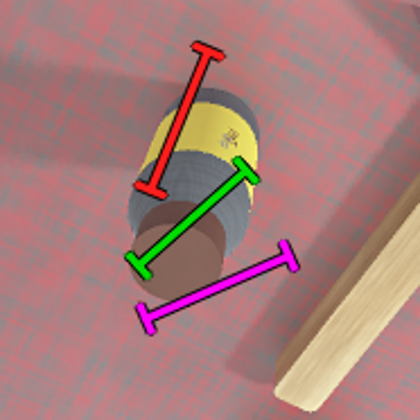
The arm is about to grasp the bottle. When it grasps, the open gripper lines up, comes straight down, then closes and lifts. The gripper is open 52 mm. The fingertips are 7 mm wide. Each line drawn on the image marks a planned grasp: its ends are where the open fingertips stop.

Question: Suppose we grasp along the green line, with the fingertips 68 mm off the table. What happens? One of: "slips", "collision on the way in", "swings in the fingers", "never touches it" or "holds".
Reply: holds
